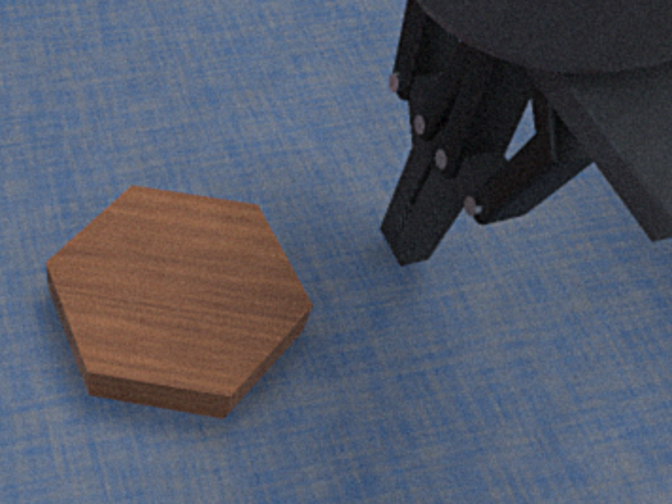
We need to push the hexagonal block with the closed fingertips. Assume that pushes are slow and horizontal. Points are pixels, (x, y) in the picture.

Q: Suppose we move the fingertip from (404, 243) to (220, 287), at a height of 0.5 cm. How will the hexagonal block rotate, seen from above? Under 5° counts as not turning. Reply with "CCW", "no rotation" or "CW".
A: no rotation

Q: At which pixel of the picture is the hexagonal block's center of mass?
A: (175, 297)
